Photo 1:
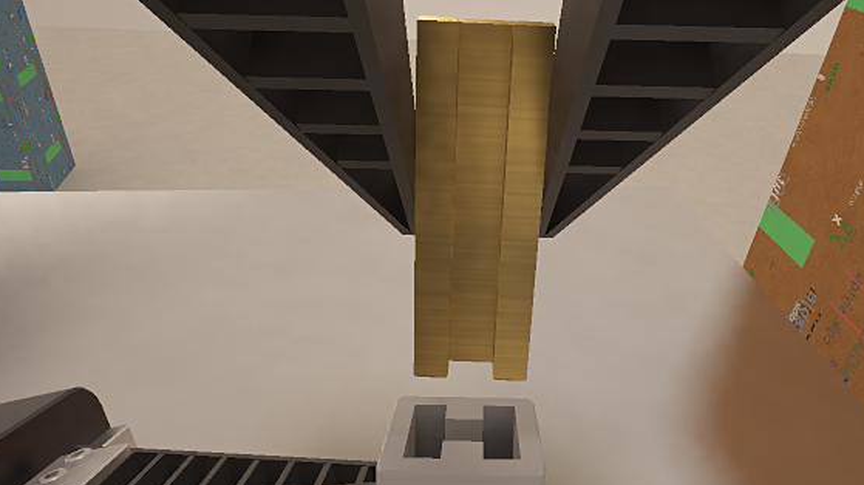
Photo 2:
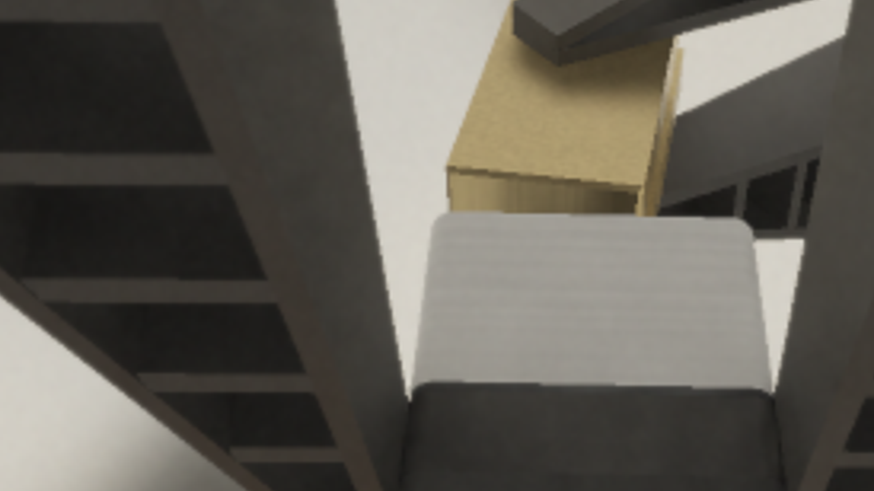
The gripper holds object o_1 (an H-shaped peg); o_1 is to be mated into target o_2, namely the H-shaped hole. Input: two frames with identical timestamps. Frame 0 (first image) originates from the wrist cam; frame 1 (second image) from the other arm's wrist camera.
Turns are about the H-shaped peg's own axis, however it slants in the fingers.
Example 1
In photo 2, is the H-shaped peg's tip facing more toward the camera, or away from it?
toward
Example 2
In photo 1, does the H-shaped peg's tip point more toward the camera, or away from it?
away
